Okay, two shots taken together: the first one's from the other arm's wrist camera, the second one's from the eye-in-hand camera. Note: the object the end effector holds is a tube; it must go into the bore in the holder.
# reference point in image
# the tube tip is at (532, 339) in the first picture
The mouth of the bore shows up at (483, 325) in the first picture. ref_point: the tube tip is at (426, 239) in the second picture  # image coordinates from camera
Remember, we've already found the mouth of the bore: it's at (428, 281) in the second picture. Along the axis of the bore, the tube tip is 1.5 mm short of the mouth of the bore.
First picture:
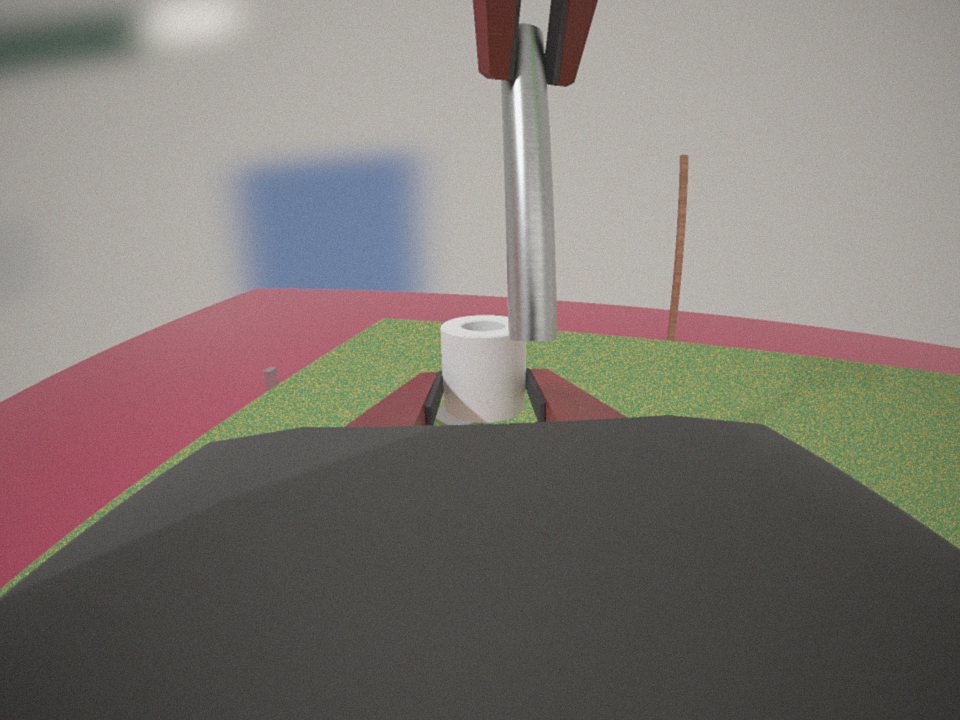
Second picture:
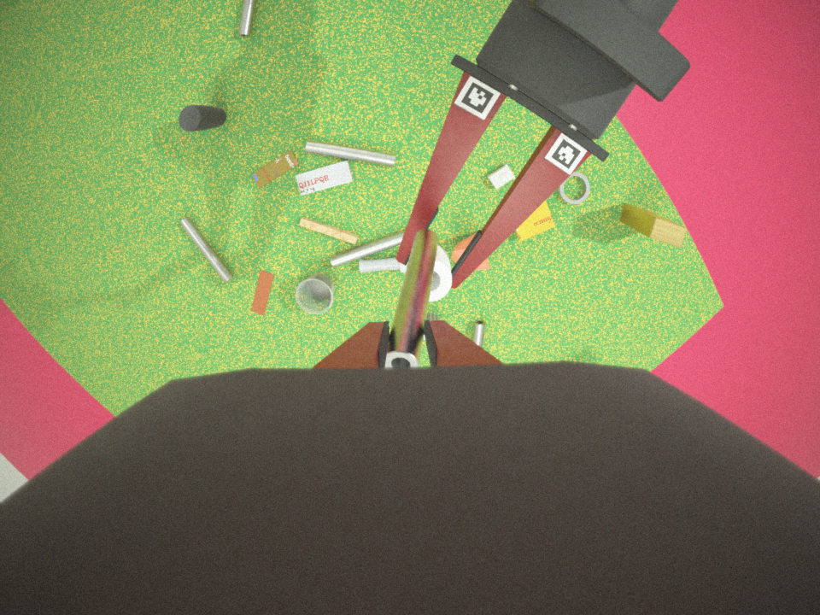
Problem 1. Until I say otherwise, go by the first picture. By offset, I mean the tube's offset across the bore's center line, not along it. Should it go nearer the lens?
No
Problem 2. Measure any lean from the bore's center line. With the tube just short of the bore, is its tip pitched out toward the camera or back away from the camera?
Out toward the camera
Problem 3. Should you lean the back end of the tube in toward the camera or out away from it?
toward
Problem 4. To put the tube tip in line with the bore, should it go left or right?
Left
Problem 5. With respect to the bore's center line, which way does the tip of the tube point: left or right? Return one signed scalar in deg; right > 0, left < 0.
1
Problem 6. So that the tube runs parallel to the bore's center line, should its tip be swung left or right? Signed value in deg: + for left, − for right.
1
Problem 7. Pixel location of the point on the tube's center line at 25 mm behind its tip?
(530, 245)
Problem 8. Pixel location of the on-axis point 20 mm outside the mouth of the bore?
(482, 260)
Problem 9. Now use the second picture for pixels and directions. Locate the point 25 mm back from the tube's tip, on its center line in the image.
(421, 264)
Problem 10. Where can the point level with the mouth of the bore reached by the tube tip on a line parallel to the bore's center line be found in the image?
(426, 238)
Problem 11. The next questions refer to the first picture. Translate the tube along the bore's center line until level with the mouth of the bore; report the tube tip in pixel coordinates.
(532, 344)
